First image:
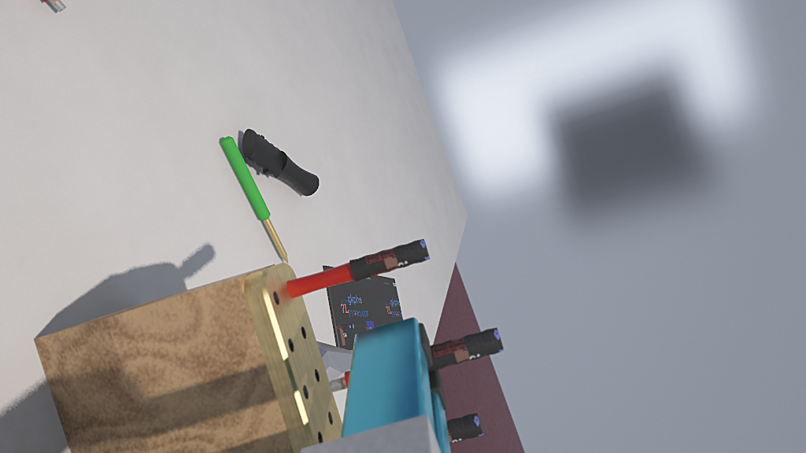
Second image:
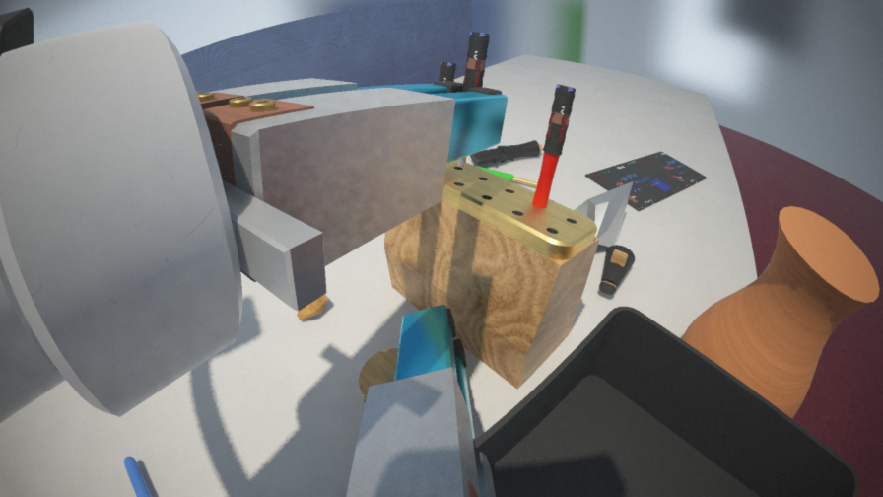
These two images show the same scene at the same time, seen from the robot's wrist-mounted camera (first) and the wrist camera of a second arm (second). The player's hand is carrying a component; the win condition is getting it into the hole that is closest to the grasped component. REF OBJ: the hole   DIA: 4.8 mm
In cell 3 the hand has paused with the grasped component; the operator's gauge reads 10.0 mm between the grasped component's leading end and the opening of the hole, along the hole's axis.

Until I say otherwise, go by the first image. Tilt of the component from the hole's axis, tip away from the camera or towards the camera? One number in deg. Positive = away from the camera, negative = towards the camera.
0
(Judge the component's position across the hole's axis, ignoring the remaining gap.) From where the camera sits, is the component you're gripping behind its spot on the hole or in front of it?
In front
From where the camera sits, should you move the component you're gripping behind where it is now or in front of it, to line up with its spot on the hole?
Behind
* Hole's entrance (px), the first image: (305,392)
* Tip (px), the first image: (331,386)
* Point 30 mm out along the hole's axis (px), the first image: (384,369)
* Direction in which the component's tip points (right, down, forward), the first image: [-0.95, 0.29, 0.07]
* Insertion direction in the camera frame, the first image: [-0.95, 0.29, 0.07]
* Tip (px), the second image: (460,165)
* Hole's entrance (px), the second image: (459,184)
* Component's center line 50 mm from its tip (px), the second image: (476,59)
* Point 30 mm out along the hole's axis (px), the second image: (468,124)
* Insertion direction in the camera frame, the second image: [-0.12, 0.86, 0.50]
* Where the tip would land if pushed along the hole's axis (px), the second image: (458,184)
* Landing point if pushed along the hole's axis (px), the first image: (305,393)
